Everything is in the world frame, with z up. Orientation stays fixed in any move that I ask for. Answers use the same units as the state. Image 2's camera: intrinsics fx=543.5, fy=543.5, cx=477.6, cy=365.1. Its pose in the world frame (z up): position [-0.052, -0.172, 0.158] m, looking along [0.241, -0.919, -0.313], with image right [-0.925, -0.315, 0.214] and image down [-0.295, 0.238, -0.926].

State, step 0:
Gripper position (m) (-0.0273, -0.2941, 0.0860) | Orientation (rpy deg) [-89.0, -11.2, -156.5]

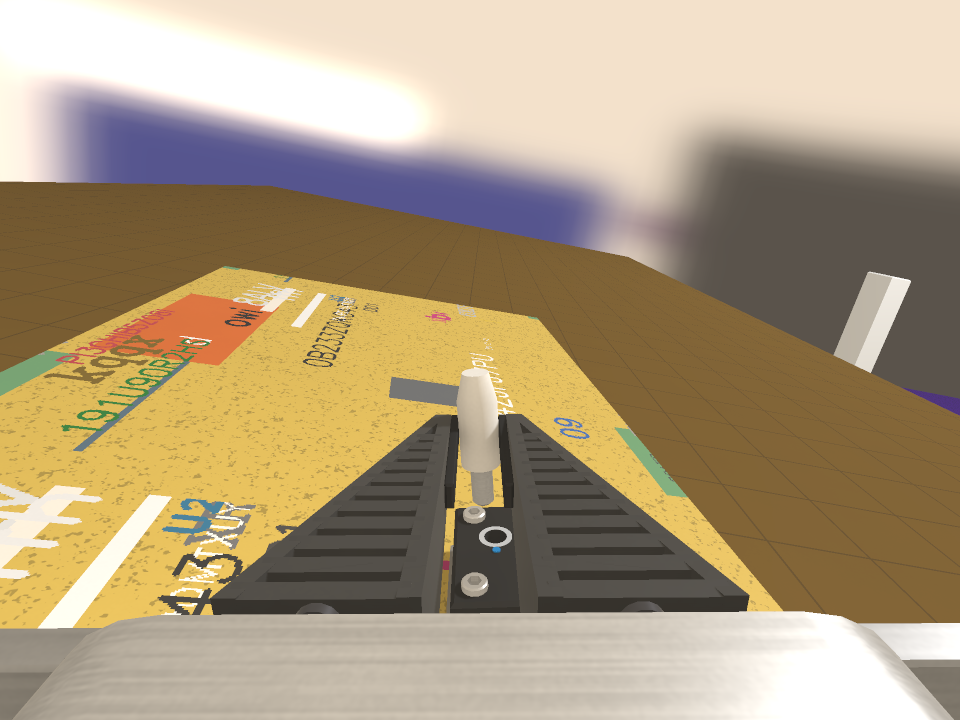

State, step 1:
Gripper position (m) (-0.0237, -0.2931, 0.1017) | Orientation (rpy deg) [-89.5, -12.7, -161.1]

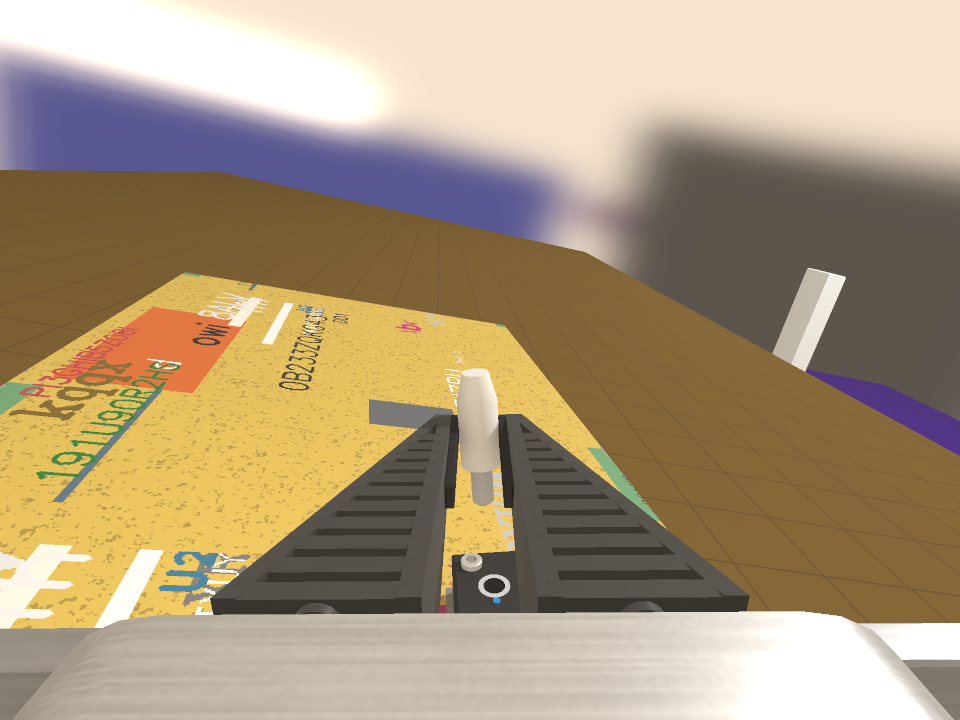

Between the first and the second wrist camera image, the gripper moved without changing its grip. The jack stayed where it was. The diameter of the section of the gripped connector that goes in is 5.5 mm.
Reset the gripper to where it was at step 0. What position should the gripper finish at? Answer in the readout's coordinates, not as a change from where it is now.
(-0.0273, -0.2941, 0.0860)
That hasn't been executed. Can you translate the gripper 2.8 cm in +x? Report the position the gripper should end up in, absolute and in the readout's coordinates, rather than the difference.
(0.0043, -0.2931, 0.1017)
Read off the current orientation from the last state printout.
[-89.5, -12.7, -161.1]
